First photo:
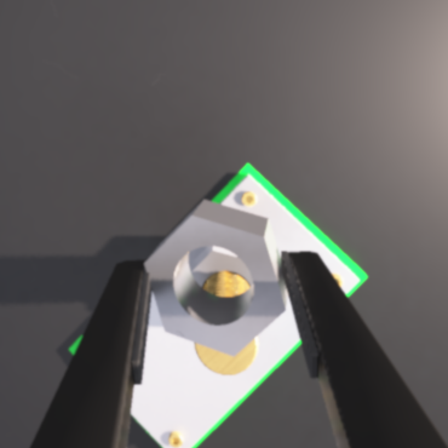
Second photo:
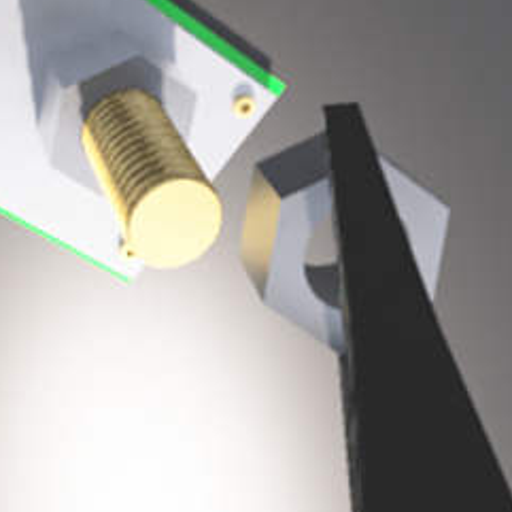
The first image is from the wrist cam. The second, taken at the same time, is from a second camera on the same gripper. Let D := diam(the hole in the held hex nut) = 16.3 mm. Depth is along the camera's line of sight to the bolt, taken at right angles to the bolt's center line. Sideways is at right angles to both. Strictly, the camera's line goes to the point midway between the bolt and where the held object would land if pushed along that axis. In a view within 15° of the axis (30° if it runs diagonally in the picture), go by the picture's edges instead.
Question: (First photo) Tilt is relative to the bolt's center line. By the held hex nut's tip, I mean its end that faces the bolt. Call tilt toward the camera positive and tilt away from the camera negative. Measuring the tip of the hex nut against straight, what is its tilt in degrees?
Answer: +5°
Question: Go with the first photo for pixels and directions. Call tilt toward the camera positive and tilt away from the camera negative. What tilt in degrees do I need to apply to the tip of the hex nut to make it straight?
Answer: -5°
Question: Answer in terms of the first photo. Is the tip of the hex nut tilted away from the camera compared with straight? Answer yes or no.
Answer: no
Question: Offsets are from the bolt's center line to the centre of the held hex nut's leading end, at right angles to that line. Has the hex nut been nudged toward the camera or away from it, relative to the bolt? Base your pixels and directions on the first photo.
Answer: Toward it
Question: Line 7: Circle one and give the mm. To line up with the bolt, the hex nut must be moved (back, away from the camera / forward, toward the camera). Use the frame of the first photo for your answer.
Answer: Back, away from the camera, 21.7 mm
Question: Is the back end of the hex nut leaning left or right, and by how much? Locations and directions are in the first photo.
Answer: Left, 8°
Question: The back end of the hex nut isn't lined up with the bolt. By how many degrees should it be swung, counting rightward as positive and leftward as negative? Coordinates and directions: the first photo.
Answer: +8°
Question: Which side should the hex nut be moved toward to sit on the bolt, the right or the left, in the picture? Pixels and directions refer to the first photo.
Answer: right
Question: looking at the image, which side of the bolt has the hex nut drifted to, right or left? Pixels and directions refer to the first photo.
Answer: left
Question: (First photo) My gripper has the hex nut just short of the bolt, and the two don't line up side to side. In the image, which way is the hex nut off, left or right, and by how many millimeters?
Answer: Left, 1.2 mm
